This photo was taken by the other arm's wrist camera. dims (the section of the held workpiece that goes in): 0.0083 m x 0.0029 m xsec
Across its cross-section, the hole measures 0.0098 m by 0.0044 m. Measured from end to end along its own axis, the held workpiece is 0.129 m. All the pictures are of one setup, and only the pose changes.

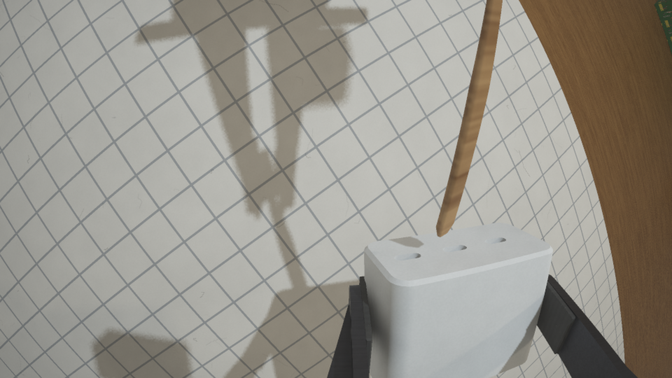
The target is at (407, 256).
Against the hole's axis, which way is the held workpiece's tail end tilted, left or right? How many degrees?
9 degrees right
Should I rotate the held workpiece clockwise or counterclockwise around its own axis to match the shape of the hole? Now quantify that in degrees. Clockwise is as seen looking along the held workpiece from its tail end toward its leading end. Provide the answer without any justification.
23 degrees clockwise
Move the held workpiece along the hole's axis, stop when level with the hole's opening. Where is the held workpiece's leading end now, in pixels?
(440, 254)

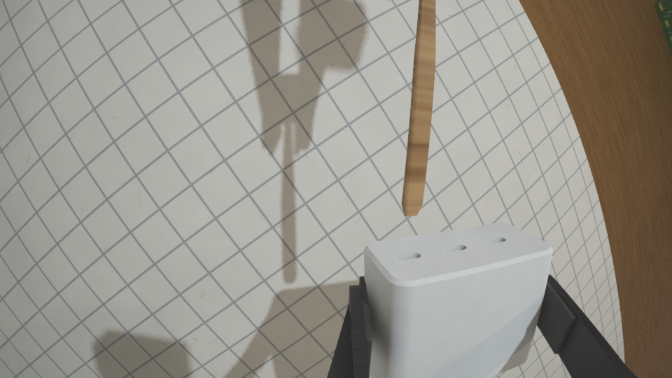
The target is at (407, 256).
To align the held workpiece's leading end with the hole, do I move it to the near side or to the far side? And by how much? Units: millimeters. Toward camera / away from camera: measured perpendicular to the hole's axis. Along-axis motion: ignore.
4.5 mm to the near side
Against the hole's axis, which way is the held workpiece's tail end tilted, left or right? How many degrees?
5 degrees right
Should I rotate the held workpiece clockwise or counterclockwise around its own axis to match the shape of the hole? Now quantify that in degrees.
10 degrees clockwise
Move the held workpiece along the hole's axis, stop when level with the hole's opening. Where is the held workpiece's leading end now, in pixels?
(409, 251)

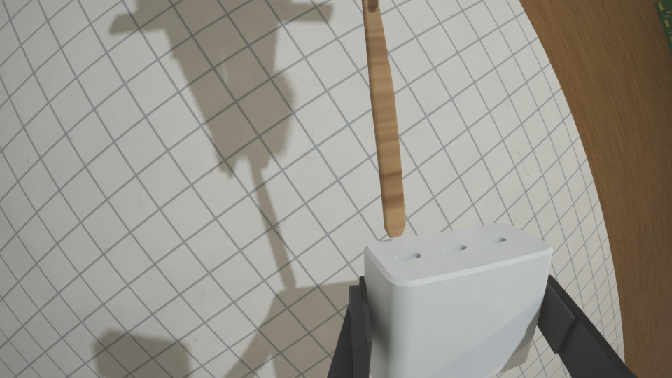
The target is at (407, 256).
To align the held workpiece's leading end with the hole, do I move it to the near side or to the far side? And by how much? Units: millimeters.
10.8 mm to the near side
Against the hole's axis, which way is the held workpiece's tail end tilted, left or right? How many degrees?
5 degrees left
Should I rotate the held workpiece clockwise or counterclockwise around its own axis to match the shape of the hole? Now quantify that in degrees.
0 degrees
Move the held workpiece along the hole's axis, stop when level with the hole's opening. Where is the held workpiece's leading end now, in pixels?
(395, 244)

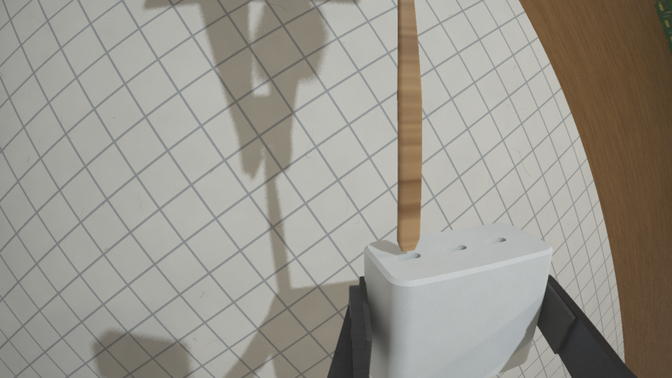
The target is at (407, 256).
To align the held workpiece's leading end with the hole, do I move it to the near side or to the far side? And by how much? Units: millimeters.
0.0 mm
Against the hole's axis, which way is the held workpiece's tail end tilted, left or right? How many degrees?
0 degrees
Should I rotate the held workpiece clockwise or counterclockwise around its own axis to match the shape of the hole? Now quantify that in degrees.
0 degrees
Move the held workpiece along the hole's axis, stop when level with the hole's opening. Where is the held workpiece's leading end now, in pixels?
(407, 256)

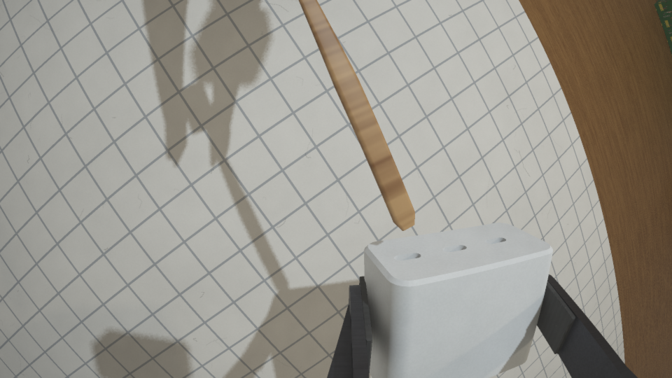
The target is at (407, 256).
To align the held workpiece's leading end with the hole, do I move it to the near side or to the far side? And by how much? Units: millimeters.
0.2 mm to the near side
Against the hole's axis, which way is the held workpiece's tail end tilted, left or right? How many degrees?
22 degrees left
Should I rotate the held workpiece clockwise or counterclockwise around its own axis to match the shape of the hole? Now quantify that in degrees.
2 degrees clockwise
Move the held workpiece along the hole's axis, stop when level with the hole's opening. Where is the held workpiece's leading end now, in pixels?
(407, 256)

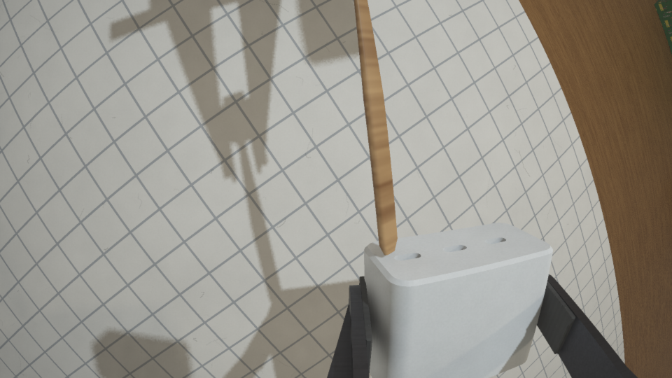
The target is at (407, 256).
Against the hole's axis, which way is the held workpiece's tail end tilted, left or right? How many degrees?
5 degrees left
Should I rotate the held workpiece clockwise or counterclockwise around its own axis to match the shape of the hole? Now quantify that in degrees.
30 degrees clockwise
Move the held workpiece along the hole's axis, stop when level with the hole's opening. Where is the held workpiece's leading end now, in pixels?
(389, 257)

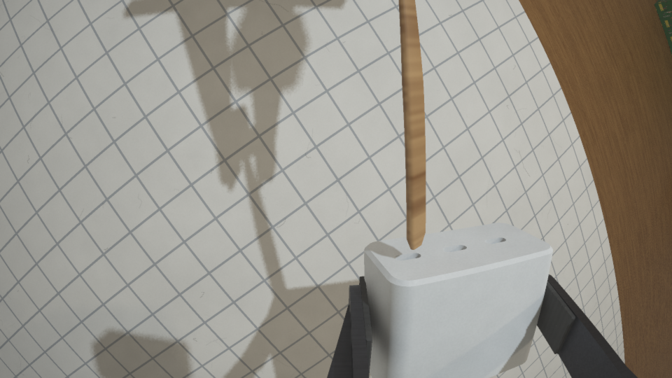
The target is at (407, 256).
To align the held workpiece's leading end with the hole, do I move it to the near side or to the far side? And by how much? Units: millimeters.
5.7 mm to the far side
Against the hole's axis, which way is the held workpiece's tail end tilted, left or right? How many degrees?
2 degrees left
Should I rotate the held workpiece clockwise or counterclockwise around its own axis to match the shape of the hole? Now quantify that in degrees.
28 degrees clockwise
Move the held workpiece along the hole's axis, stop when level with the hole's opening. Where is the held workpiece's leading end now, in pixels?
(415, 264)

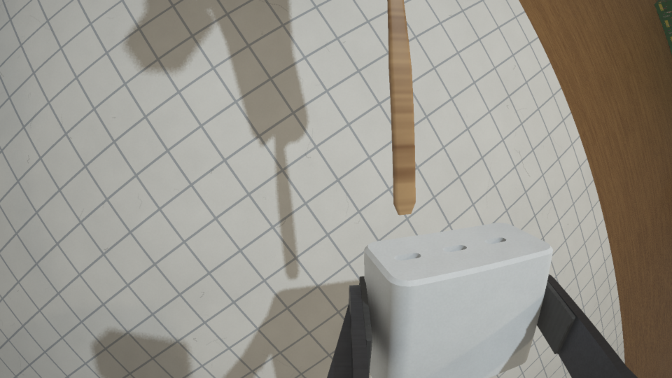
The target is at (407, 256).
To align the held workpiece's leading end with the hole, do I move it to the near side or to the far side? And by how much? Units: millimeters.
10.1 mm to the near side
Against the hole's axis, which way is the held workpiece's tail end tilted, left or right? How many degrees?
1 degree left
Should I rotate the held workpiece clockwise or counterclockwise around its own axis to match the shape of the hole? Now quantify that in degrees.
5 degrees counterclockwise
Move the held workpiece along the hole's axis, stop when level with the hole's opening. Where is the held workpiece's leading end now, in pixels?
(403, 245)
